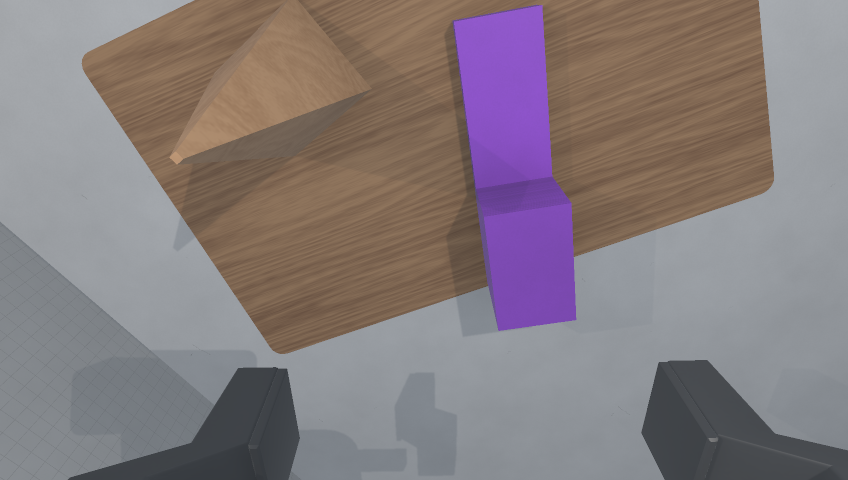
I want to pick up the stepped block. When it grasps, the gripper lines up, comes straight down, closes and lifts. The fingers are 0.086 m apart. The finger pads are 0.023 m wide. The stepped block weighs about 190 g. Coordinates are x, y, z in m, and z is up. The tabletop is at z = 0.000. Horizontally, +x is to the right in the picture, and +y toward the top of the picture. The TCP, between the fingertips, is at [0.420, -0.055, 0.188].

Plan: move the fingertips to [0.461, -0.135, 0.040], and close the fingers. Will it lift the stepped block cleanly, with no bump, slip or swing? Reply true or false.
true

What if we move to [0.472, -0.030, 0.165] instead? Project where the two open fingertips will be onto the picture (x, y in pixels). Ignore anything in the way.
[503, 267] and [831, 261]

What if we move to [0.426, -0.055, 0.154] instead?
[340, 320] and [621, 315]
